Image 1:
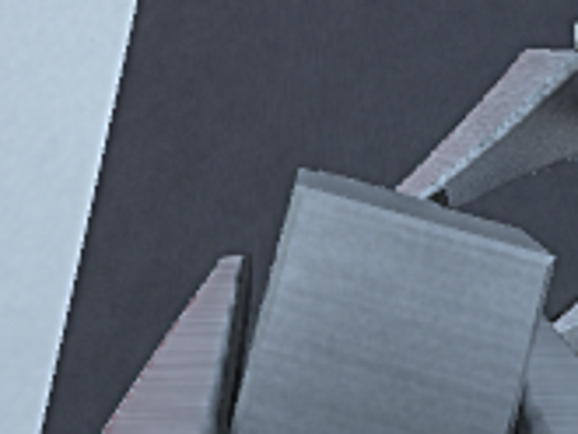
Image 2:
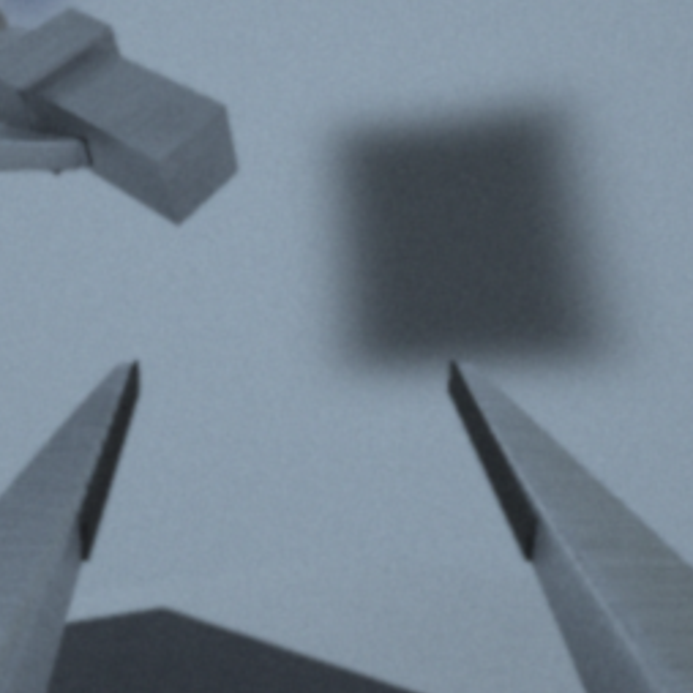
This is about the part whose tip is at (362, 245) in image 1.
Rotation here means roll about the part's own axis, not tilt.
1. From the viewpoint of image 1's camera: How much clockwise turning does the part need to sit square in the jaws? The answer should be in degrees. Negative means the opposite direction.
-15.4

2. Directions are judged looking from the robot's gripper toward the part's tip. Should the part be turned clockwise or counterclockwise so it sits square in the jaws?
counterclockwise

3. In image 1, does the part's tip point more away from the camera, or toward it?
away

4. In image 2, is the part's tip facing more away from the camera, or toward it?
toward
